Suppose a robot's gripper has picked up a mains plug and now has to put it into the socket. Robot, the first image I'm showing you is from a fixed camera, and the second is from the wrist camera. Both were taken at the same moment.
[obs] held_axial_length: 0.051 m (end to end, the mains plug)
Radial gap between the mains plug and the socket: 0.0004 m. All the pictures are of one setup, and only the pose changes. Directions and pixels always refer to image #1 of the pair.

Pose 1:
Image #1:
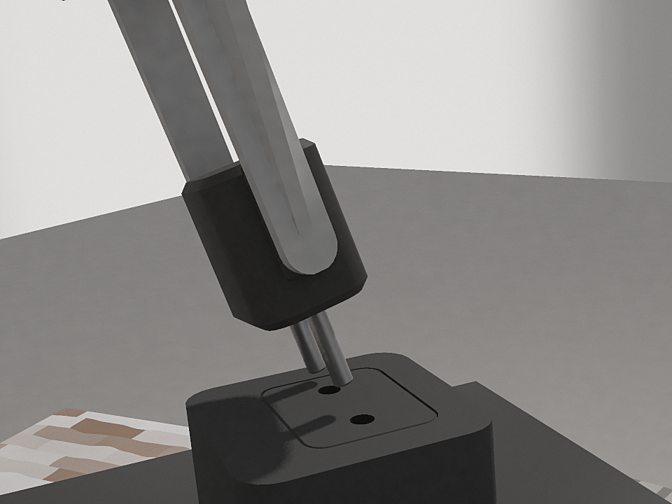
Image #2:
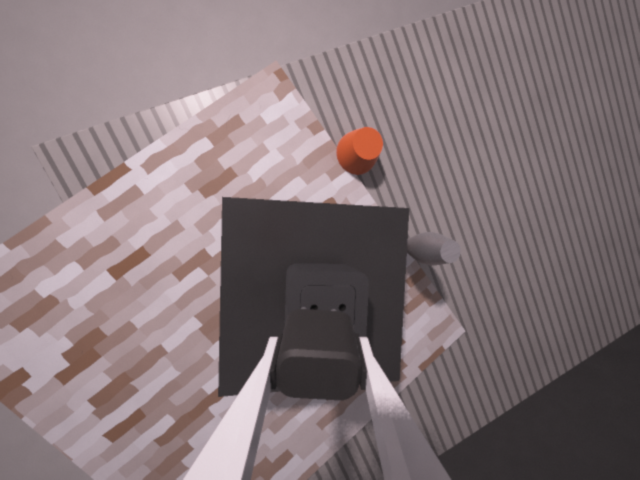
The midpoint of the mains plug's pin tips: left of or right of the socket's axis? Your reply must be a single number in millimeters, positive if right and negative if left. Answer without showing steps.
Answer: -2.6

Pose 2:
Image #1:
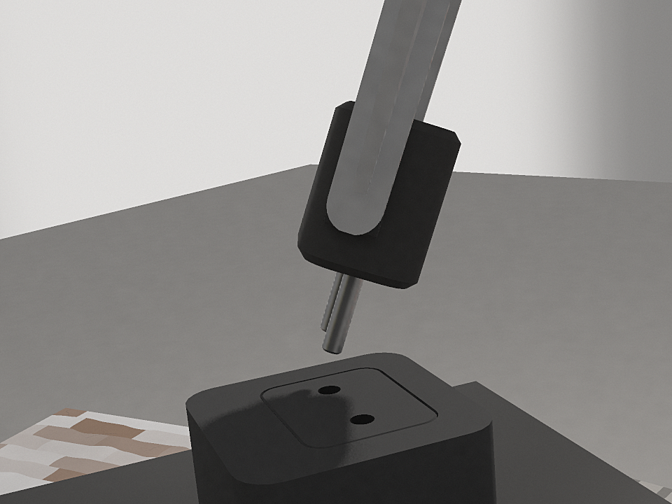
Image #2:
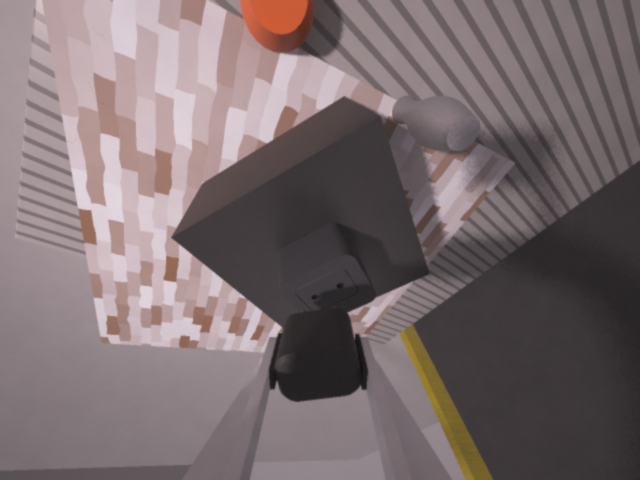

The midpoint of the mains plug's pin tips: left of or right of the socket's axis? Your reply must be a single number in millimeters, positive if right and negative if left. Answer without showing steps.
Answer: -2.1

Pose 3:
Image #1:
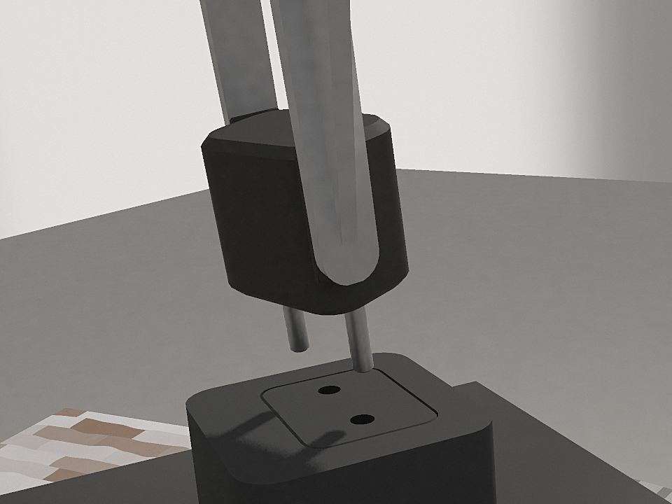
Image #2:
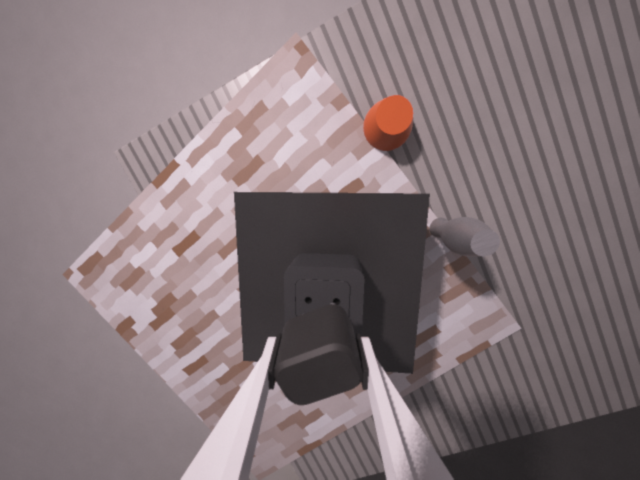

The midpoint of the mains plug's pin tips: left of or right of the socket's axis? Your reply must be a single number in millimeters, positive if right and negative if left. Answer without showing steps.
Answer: -2.1

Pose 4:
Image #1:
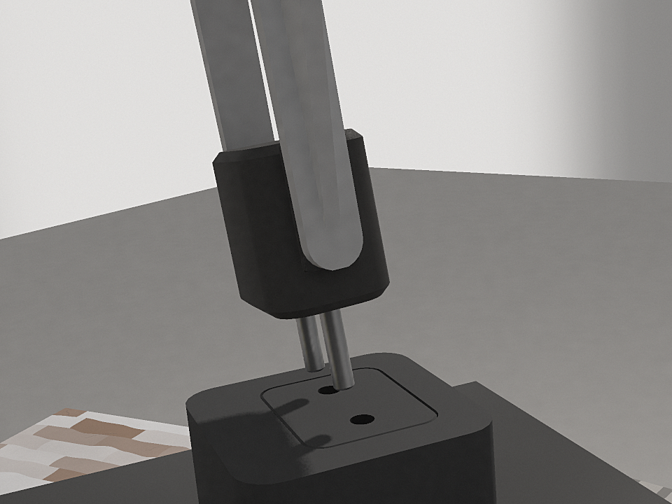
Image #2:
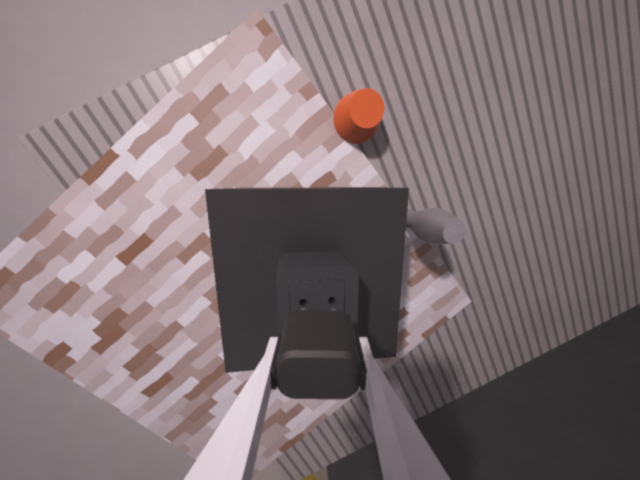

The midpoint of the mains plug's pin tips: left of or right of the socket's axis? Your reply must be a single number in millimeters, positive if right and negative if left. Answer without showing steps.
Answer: -2.8

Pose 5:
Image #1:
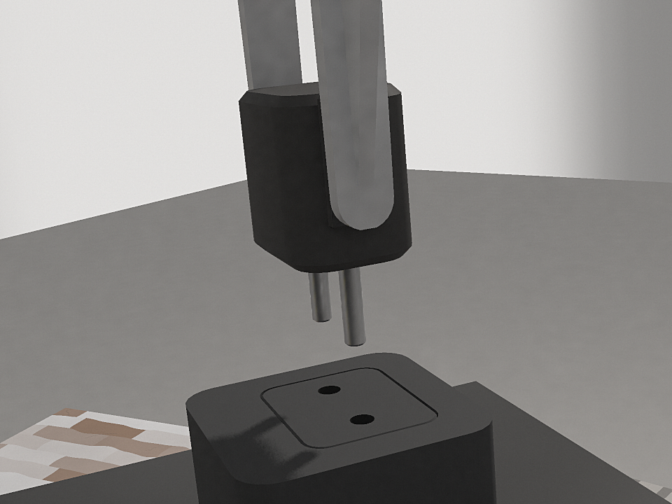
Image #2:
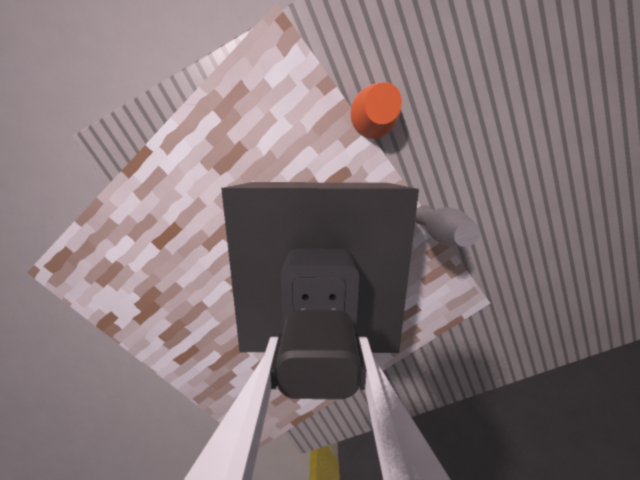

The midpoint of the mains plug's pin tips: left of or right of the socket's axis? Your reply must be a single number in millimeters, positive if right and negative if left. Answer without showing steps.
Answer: 0.0

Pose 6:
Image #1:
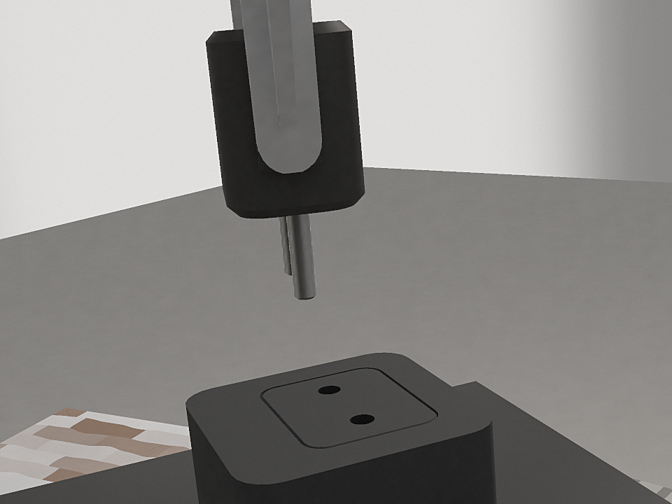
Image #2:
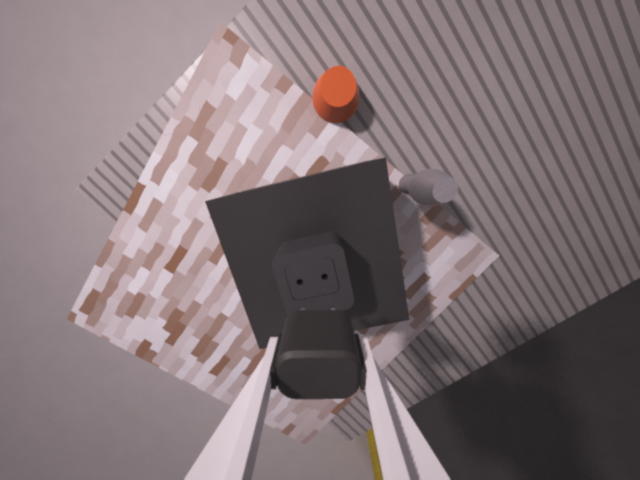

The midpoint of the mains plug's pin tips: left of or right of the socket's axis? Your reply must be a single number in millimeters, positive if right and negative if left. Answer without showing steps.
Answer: -6.9
